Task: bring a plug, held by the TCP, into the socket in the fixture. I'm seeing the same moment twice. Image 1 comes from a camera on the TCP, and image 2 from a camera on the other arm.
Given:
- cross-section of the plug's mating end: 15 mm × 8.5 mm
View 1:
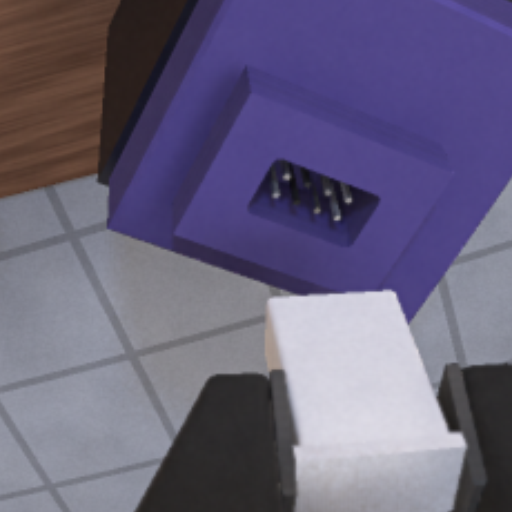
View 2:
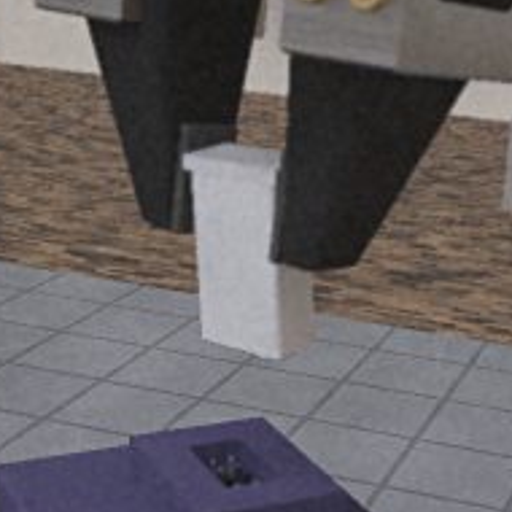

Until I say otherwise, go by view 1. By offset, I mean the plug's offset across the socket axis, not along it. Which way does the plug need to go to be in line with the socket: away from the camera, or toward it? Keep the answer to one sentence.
It needs to go toward the camera.

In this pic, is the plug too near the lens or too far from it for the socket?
Too far

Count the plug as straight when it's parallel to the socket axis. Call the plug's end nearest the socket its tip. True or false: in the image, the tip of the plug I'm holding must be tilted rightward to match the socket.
True

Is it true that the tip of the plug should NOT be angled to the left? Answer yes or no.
yes

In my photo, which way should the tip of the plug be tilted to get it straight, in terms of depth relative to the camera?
Toward the camera

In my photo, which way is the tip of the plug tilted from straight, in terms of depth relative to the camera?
Away from the camera

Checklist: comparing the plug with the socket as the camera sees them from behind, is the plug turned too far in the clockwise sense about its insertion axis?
No

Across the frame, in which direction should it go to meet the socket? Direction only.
right

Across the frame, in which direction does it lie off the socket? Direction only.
left
